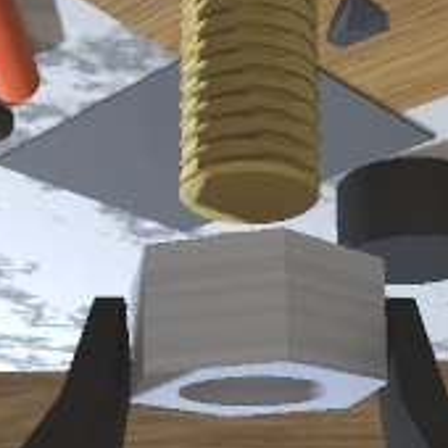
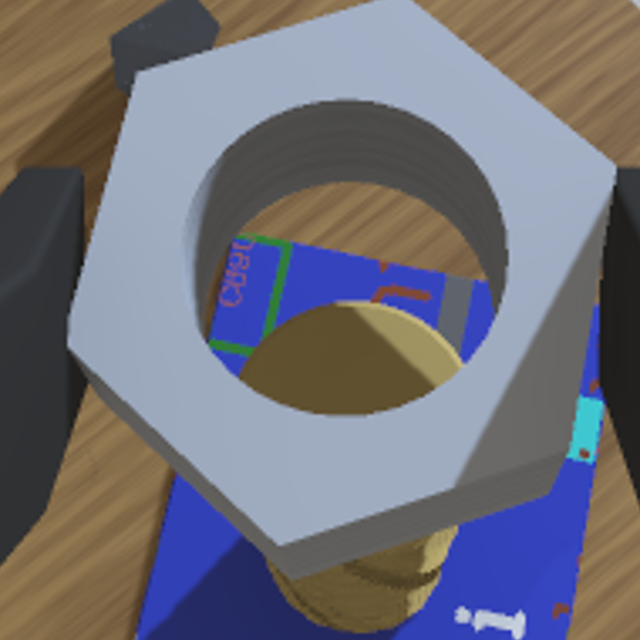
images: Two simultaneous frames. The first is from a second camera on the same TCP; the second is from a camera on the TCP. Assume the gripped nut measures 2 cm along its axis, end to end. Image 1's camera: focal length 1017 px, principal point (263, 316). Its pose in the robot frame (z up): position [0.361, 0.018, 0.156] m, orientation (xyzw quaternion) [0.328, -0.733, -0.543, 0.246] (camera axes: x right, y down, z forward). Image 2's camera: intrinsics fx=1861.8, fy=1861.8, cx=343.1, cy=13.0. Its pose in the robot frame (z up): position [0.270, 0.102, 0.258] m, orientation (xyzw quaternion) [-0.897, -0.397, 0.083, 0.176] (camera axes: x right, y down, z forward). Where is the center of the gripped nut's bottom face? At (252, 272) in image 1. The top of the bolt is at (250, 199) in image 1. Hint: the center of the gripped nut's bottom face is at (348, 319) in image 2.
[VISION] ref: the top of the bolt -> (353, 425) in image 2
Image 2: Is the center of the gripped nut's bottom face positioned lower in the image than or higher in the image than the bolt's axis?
higher
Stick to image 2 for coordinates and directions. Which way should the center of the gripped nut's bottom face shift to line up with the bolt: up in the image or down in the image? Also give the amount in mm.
7.2 mm down
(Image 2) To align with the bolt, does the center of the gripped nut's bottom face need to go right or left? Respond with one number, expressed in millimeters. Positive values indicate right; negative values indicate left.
0.4
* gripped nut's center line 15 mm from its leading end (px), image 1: (253, 359)
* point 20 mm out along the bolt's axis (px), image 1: (250, 316)
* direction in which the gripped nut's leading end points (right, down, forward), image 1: [-0.02, -0.96, 0.27]
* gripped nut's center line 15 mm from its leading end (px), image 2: (345, 271)
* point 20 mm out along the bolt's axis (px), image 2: (352, 380)
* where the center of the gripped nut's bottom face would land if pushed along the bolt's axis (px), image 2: (349, 345)
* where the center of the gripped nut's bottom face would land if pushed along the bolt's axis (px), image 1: (252, 216)
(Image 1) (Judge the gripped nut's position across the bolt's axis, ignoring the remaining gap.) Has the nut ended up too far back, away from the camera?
Yes
